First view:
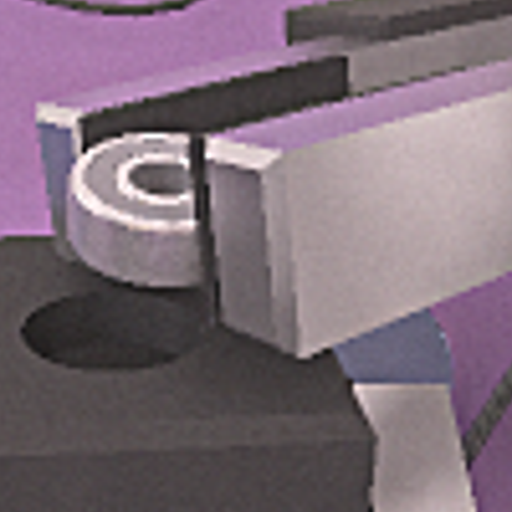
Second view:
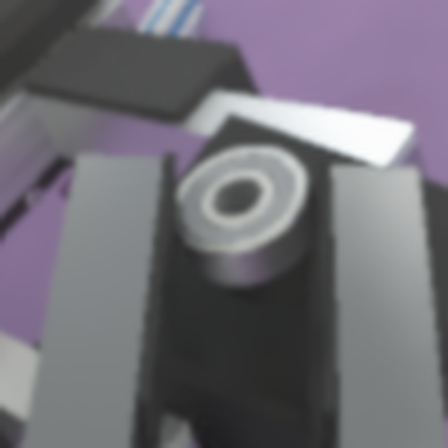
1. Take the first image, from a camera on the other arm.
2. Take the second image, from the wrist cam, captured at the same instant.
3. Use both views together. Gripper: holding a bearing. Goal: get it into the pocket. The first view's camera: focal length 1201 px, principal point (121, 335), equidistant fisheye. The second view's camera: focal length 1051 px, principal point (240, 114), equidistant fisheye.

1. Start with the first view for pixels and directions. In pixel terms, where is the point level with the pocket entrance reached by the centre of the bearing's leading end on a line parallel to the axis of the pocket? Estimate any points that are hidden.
(158, 326)
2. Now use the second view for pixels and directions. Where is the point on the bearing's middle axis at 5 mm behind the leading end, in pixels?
(240, 204)
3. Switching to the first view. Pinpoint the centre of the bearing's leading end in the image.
(159, 232)
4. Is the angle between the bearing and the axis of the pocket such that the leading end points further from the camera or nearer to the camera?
Further
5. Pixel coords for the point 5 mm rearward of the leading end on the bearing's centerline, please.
(162, 191)
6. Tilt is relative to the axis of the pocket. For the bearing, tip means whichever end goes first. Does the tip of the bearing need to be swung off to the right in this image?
Yes.
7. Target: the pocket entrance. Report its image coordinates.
(112, 329)
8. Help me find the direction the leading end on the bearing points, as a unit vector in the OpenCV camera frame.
[-0.04, 0.78, 0.62]
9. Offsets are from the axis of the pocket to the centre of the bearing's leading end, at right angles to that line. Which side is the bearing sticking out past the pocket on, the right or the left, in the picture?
right
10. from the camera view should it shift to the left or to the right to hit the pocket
to the left
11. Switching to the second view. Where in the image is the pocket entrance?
(275, 249)
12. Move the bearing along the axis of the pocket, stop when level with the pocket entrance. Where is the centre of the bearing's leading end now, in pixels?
(260, 275)
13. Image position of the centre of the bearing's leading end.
(252, 229)
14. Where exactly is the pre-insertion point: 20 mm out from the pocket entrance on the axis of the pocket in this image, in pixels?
(262, 157)
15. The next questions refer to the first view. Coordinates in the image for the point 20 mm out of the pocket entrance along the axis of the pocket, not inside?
(110, 147)
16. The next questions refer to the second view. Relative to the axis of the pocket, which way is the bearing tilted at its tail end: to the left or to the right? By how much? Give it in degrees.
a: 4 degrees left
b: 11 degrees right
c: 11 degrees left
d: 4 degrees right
c
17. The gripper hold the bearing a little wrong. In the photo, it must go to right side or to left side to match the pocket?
Right side
